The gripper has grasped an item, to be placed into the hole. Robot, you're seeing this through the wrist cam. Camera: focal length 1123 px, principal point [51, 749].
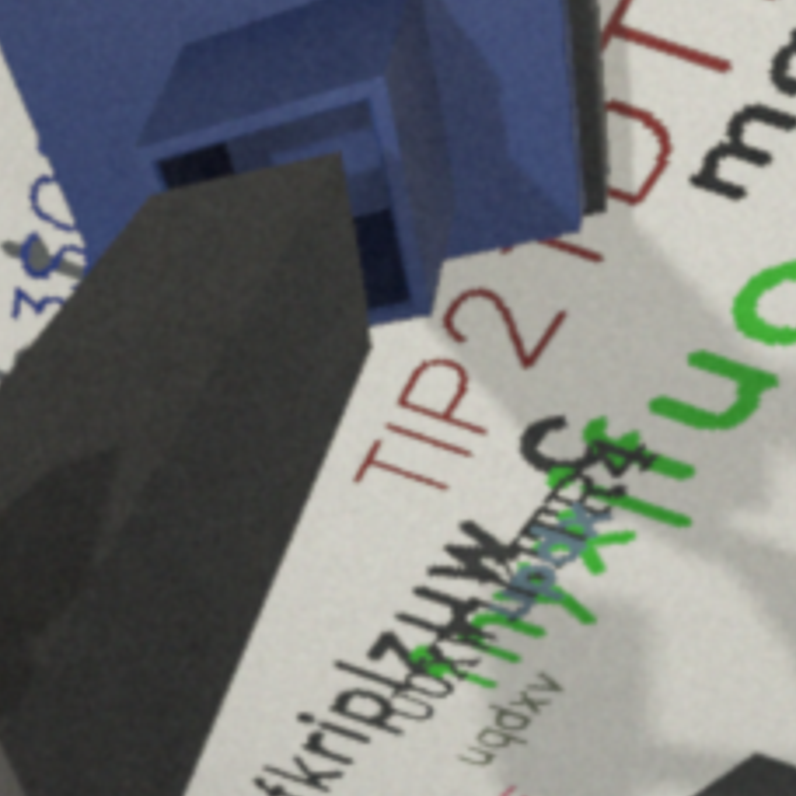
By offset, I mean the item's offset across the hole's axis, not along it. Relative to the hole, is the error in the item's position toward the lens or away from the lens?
Toward the lens
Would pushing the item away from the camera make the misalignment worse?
No
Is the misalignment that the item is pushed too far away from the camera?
No
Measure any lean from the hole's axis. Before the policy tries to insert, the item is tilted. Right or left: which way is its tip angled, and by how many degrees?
Right, 6 degrees
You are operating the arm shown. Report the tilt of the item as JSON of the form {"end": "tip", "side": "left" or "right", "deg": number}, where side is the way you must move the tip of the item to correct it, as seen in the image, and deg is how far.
{"end": "tip", "side": "left", "deg": 6}
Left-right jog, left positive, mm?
-1.4 mm
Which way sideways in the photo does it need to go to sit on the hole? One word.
right
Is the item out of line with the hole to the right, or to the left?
left
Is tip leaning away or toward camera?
away
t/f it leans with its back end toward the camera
true
